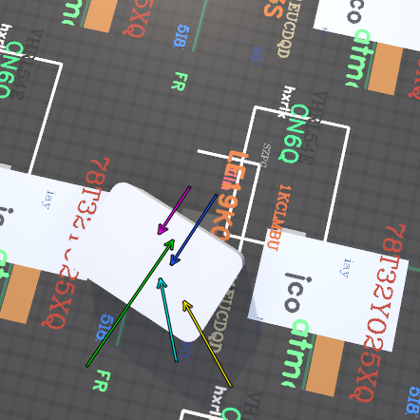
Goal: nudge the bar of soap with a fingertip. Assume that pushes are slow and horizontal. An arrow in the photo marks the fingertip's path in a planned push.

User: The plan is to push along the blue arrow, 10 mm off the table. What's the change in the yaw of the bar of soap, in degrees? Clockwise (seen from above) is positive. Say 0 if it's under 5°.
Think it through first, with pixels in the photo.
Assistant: The push goes from [216, 195] to [171, 264].
In the photo, it goes mostly down.
The center of mass is at [161, 259].
The push's line passes right of the center of mass.
Pushing down, right of the center of mass, turns it clockwise.
Answer: 21
